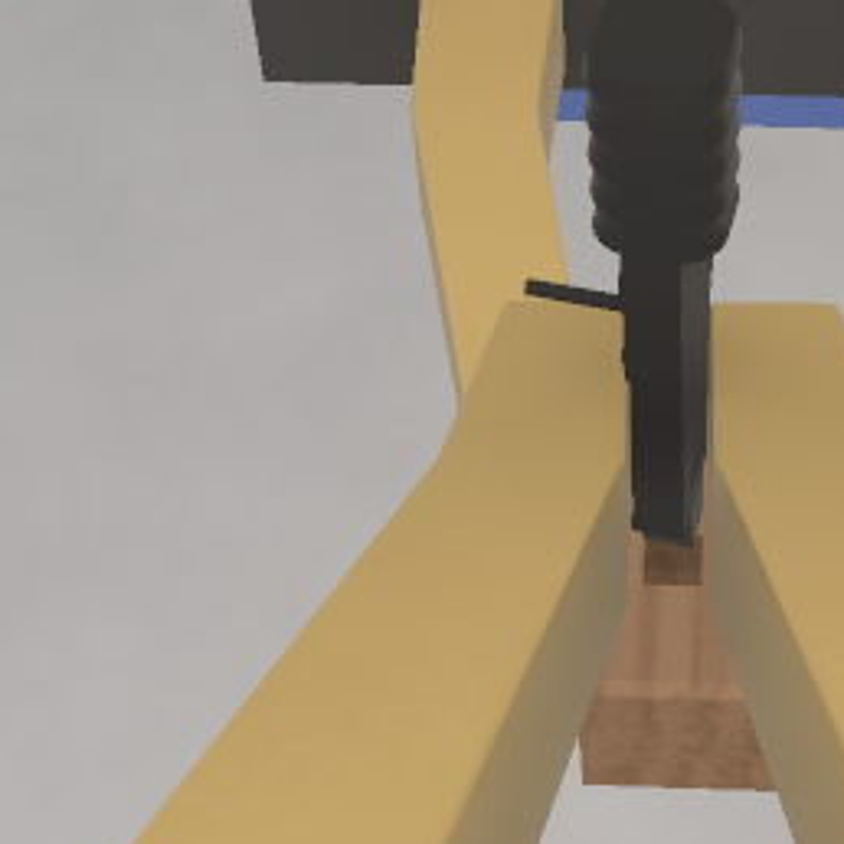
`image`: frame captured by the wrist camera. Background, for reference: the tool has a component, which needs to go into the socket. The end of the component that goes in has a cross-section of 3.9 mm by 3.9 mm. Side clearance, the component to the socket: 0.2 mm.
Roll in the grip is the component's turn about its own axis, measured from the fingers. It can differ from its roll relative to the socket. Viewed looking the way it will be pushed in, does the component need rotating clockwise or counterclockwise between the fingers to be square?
counterclockwise

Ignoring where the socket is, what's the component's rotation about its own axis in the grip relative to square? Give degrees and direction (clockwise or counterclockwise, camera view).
13° clockwise

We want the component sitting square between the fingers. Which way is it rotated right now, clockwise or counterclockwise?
Right now it's rotated clockwise, by 13°.

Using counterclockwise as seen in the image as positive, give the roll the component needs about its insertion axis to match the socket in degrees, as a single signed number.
11

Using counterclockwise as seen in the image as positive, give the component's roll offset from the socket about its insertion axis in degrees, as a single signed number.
-11

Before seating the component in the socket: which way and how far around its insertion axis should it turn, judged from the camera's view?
counterclockwise 11°
